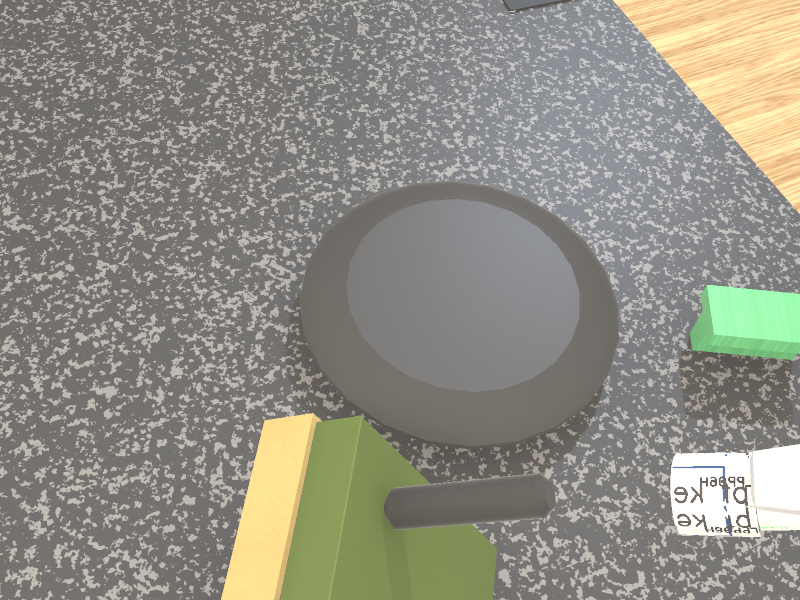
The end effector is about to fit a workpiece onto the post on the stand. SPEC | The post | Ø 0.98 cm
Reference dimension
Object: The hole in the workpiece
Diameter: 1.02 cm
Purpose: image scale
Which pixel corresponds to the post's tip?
(550, 494)

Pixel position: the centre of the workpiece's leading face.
(678, 493)

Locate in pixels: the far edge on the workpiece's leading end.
(686, 492)

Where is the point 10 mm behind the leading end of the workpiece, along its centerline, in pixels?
(729, 494)

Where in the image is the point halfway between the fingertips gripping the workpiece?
(759, 490)

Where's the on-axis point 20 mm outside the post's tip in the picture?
(641, 486)

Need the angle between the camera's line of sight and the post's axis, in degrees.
70

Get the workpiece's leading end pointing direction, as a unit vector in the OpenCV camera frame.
[-0.89, 0.08, 0.44]

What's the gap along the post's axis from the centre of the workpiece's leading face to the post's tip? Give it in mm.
28 mm

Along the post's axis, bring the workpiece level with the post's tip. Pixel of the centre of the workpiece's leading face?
(550, 504)

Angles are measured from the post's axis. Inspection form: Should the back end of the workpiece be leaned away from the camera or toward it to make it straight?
The back end should be leaned 2° toward the camera.

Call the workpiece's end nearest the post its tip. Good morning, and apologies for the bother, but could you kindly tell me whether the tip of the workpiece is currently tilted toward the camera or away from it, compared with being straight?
Toward

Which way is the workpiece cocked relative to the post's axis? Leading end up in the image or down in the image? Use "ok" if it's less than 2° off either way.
Up

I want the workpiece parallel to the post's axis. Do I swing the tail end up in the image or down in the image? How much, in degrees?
5° up

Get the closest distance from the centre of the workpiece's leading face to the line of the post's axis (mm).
2
